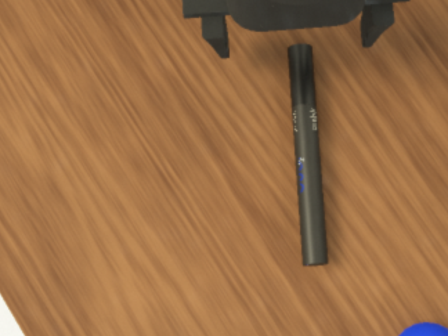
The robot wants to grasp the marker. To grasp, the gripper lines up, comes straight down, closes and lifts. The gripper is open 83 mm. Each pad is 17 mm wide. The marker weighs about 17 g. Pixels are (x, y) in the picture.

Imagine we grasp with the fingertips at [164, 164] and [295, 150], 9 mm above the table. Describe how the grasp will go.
A finger hits the marker on the way in.
